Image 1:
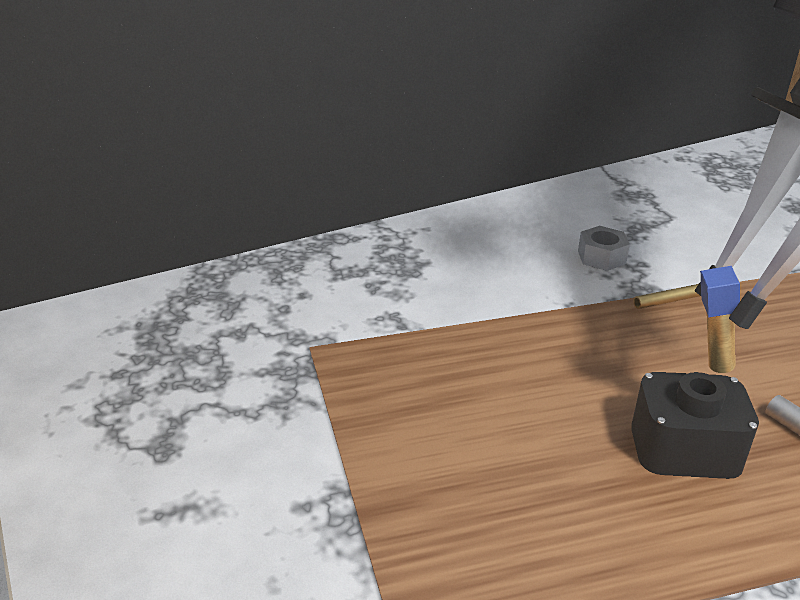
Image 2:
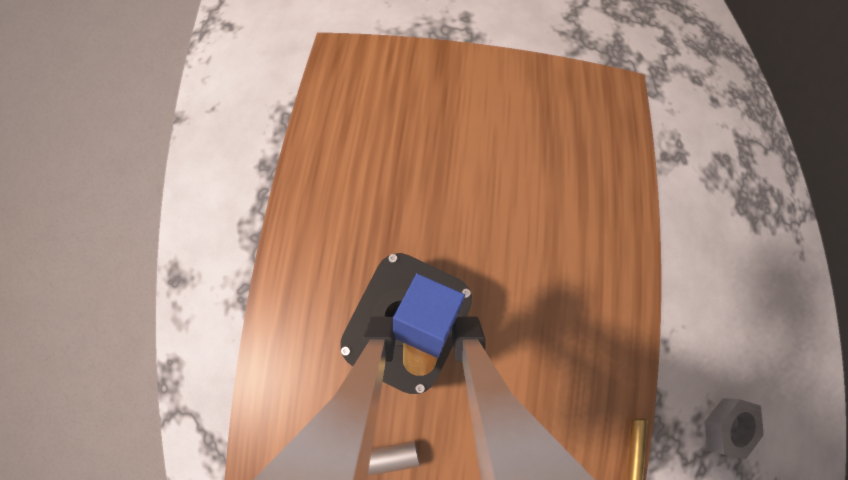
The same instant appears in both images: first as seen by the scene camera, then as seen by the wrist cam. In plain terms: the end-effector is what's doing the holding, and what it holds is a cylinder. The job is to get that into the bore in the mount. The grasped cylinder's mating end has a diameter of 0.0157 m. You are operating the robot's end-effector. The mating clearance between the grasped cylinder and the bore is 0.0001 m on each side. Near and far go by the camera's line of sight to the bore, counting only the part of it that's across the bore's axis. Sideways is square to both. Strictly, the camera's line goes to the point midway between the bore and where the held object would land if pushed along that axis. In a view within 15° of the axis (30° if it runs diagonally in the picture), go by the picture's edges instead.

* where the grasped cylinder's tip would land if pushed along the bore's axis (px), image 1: (720, 370)
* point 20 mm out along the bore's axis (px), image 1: (710, 361)
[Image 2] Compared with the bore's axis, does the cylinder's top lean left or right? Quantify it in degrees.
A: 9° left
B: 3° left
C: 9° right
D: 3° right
D
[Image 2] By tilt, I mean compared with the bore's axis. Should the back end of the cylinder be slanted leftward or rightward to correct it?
It should be slanted leftward.
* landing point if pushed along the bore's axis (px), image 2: (419, 359)
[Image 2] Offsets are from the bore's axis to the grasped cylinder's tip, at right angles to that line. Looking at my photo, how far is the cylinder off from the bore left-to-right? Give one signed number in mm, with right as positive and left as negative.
+9.1 mm
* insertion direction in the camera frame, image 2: [0.00, 0.27, 0.96]
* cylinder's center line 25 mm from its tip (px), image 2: (422, 344)
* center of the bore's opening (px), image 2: (400, 316)
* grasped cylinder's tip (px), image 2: (419, 359)
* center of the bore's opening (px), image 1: (703, 386)
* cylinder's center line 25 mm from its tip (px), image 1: (721, 334)
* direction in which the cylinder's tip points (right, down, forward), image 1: [0.24, 0.78, 0.58]
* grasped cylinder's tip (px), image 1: (721, 364)
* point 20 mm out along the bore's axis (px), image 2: (398, 312)
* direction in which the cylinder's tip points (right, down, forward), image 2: [-0.06, 0.50, 0.86]
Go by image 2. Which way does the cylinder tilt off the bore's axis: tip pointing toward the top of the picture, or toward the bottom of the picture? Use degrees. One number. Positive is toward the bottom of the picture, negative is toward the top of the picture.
14
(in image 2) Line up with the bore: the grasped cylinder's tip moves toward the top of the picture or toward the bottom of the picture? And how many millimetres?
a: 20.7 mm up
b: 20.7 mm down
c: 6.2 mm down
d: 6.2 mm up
a
